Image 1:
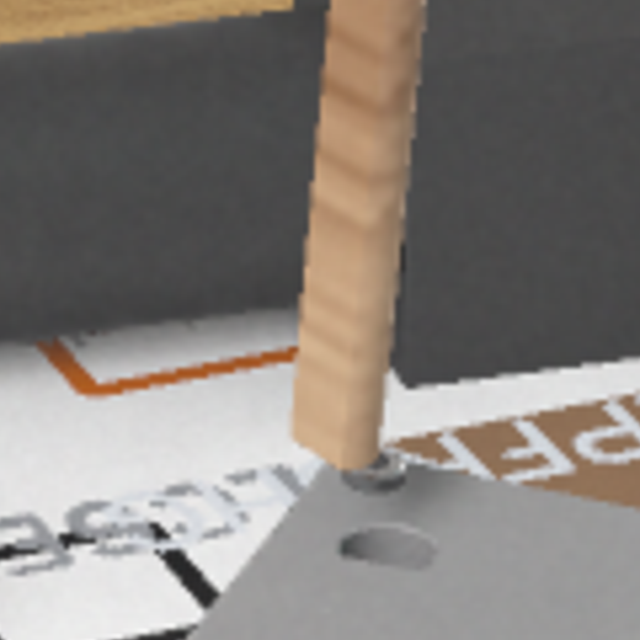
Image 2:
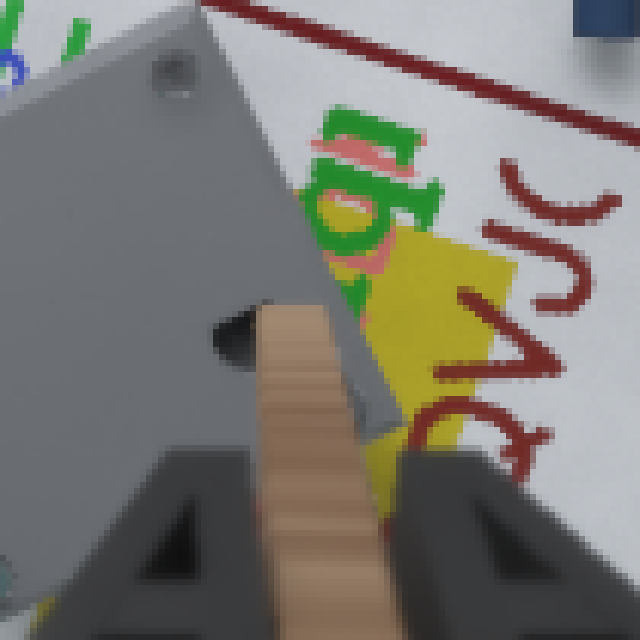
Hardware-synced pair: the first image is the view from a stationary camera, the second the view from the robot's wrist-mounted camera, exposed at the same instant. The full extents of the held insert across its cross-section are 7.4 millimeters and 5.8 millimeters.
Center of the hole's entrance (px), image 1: x=388, y=549
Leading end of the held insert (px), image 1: x=333, y=450
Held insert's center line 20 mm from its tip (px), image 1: x=354, y=232
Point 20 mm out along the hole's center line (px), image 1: x=393, y=331
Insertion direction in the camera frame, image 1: [0.05, 0.91, 0.40]
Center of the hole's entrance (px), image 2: x=249, y=334
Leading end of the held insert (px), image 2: x=292, y=325
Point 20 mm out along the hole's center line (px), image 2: x=264, y=385
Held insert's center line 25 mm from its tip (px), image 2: x=303, y=405
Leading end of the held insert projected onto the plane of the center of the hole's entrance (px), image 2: x=284, y=307
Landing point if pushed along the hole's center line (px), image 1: x=331, y=543

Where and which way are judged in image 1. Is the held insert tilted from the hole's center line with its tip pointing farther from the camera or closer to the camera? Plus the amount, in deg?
1° farther

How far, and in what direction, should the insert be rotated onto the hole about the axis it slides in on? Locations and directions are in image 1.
27 degrees counterclockwise

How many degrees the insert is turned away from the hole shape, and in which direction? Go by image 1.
27° clockwise

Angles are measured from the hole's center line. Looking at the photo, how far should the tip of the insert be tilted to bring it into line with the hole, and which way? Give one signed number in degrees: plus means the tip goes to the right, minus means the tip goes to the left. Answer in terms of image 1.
4°
